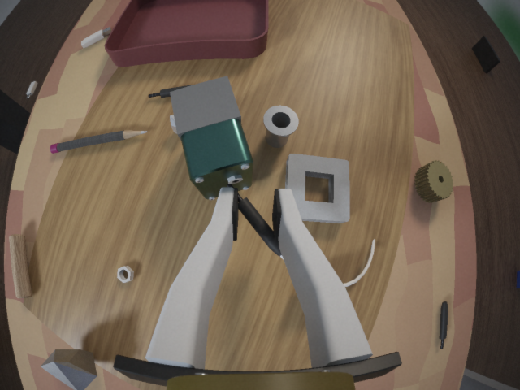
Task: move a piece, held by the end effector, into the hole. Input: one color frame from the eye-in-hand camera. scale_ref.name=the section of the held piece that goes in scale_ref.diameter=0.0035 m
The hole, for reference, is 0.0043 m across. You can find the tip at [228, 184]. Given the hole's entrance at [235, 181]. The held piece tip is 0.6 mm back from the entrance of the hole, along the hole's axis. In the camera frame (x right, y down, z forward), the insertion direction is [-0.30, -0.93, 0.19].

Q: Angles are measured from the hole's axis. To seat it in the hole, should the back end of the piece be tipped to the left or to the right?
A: left
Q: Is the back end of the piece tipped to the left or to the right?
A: right
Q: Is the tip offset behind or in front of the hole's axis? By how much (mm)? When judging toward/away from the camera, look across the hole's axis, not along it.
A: Unclear from this view: somewhere between 4.0 mm in front and 6.0 mm behind. I'd look again from closer, or from another side.
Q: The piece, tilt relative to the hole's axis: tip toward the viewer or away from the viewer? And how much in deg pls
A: 0°
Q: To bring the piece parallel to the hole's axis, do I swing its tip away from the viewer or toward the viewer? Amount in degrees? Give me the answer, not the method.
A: 0°
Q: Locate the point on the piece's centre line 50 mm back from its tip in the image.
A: [277, 247]
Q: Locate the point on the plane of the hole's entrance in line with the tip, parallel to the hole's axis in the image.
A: [228, 183]
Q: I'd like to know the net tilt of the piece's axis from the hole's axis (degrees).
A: 21°
